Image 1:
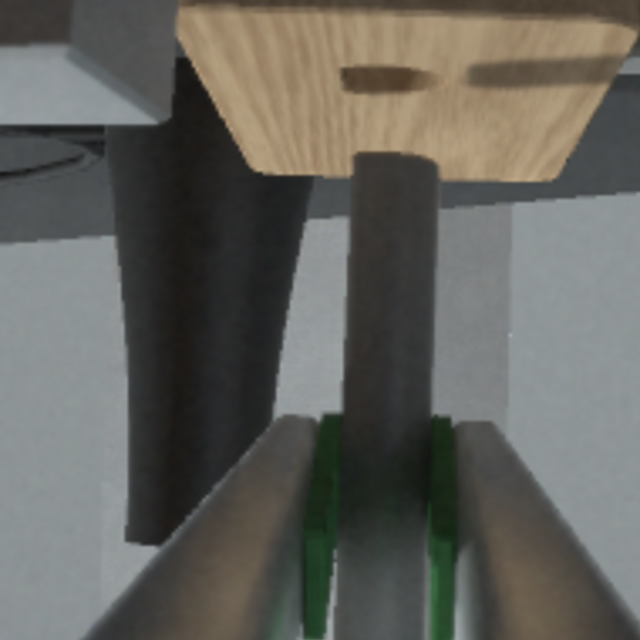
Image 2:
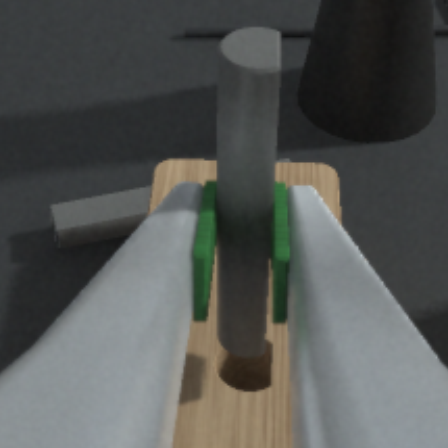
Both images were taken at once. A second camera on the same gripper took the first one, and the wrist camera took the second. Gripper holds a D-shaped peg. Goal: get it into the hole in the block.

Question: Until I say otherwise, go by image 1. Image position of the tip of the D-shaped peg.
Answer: (385, 160)
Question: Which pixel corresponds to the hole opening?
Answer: (382, 81)
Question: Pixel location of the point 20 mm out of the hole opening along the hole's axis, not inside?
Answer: (376, 276)
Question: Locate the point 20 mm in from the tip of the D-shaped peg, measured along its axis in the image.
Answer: (377, 357)
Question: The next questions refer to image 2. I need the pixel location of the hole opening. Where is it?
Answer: (249, 363)
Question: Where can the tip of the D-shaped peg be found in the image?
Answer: (247, 334)
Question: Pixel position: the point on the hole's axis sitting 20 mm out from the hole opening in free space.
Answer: (251, 295)
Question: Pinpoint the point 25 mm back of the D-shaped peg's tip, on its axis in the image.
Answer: (251, 241)
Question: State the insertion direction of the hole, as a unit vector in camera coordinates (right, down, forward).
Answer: [-0.02, 0.83, 0.56]
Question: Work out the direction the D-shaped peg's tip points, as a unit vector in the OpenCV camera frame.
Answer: [-0.03, 0.83, 0.56]
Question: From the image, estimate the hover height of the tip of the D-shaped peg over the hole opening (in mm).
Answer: 8.1 mm
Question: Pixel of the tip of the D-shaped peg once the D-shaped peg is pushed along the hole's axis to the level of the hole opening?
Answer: (247, 361)
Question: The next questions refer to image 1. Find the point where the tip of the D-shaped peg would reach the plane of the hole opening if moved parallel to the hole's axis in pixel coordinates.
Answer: (387, 83)
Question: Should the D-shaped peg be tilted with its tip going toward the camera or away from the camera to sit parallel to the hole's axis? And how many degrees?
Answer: 0°
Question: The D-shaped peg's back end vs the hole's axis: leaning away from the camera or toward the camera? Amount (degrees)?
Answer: 0°
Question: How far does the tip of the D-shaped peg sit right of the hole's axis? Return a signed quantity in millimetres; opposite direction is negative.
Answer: 0.5
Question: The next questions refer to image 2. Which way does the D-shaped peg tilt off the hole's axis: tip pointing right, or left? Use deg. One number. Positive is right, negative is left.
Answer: 0
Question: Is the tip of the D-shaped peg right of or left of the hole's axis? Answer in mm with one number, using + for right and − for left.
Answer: -0.5
